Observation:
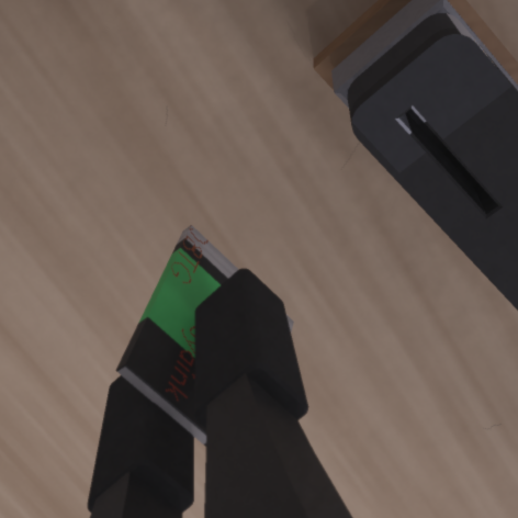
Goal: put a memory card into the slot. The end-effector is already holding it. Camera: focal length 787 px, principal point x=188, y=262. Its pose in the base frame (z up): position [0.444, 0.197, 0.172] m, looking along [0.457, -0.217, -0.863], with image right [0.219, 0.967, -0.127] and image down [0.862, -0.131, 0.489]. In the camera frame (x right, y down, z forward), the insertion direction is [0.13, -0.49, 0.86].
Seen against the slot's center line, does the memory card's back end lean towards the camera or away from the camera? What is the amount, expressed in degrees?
away, 7°
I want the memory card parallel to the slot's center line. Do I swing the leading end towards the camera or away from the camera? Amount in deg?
away, 7°
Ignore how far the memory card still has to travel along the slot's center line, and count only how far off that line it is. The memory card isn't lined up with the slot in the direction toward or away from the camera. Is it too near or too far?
Too far
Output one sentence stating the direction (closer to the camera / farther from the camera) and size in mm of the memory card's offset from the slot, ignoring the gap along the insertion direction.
The memory card is 6 mm farther from the camera.
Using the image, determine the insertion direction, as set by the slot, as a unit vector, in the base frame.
[0.00, 0.00, -1.00]
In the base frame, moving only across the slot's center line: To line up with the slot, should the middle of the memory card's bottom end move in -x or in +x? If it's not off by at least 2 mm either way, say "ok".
-x
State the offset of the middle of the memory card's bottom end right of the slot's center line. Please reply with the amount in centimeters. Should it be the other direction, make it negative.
-3.6
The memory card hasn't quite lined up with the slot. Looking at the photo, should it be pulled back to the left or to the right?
It should be pulled back to the right.
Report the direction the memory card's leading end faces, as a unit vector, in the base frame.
[-0.11, 0.17, -0.98]
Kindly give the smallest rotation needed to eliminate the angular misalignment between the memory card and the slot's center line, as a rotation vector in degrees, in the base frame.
[-10, -6, 0]
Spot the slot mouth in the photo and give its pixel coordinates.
x=450, y=163
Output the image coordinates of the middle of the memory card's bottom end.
x=239, y=276
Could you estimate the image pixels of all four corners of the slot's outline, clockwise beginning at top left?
x=399, y=119, x=411, y=109, x=499, y=206, x=486, y=215
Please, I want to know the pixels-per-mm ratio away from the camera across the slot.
5.3
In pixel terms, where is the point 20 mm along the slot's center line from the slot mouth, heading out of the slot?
x=471, y=214
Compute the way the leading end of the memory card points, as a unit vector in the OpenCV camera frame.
[0.27, -0.60, 0.76]
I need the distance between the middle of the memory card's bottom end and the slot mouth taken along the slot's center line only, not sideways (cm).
2.2 cm
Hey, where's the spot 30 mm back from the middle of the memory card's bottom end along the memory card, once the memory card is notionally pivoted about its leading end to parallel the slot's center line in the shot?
x=223, y=393
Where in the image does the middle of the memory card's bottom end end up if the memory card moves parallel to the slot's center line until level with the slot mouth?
x=248, y=218
